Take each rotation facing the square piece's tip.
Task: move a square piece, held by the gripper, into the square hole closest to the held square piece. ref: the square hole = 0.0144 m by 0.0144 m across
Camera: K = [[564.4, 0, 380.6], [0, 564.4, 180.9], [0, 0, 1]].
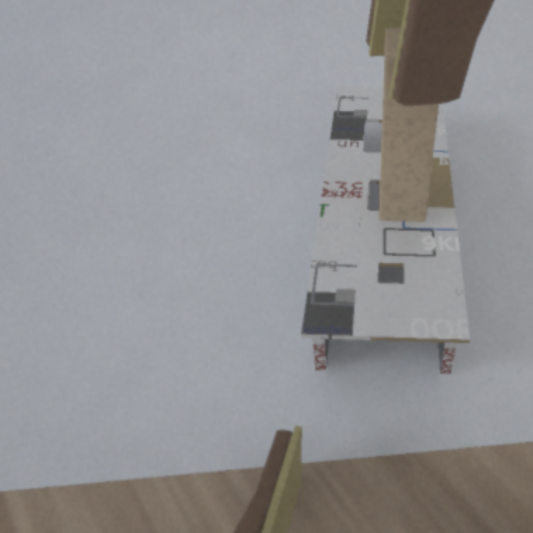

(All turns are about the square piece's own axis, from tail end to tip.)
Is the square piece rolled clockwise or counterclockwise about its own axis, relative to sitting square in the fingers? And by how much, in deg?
Counterclockwise, 18 degrees
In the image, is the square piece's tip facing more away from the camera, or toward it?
Away
